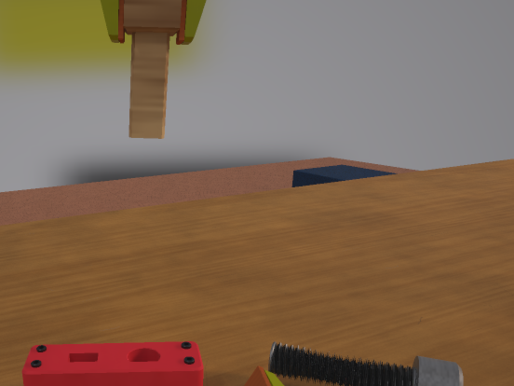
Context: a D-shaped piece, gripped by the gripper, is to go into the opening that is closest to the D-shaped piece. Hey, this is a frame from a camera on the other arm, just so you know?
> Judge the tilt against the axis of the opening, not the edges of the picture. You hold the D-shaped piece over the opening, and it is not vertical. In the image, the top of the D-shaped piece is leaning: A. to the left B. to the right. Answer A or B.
B
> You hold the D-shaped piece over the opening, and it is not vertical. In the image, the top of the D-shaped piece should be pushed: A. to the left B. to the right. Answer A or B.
A
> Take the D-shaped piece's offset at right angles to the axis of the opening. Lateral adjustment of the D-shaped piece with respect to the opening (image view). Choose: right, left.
Left
